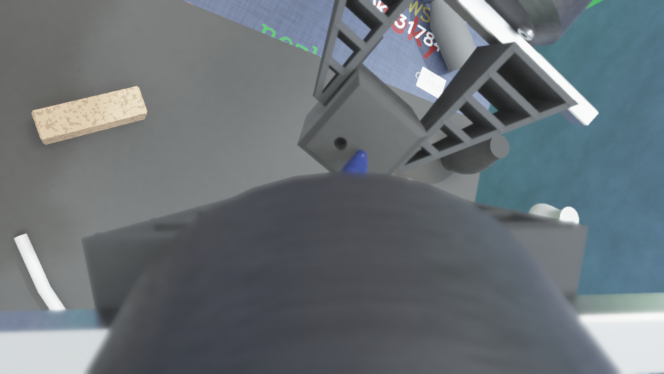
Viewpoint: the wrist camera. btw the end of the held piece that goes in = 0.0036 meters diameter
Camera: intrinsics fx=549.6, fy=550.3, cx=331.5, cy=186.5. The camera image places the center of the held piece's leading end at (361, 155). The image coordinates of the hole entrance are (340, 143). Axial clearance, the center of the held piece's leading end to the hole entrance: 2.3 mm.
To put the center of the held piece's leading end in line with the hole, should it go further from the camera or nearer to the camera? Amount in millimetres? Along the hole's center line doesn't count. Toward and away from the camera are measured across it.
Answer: 3.1 mm nearer
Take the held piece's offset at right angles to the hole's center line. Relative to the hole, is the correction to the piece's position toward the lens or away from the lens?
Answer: Toward the lens
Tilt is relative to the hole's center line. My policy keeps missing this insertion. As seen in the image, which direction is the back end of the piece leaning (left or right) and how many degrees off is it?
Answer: Left, 10 degrees
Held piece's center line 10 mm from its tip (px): (355, 167)
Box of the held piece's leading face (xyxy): [355, 149, 367, 161]
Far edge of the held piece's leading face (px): (361, 161)
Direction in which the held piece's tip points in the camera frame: [0.20, -0.38, 0.90]
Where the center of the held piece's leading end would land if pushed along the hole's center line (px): (360, 153)
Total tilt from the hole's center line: 11°
